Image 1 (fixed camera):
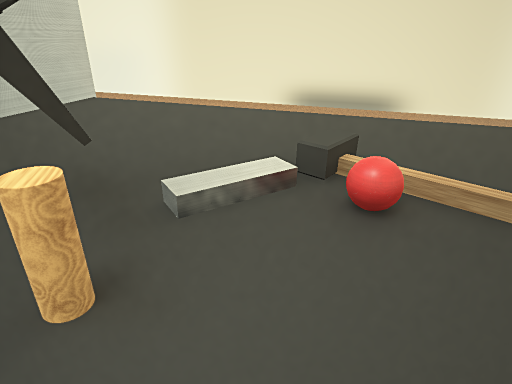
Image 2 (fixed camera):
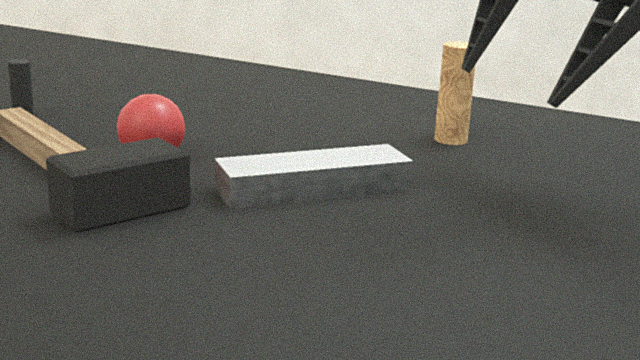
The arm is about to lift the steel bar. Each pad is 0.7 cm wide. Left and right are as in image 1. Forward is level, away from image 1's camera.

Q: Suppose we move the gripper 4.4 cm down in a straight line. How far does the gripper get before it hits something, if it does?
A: All the way
